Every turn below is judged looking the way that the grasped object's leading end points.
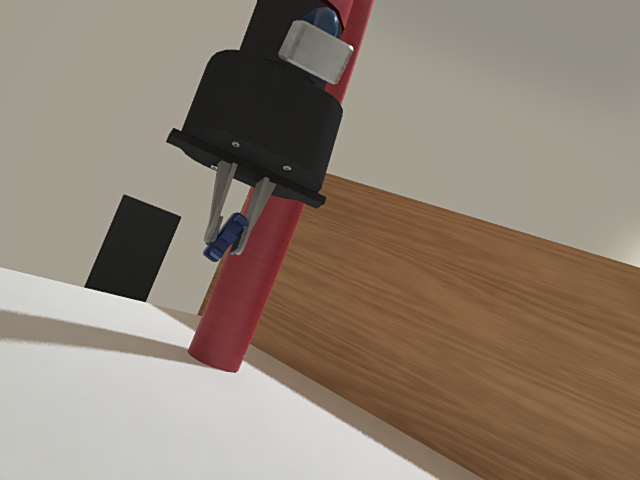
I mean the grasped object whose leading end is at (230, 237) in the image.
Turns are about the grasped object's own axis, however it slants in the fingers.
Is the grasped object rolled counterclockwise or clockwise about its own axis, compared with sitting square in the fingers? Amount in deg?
Counterclockwise, 15.5°
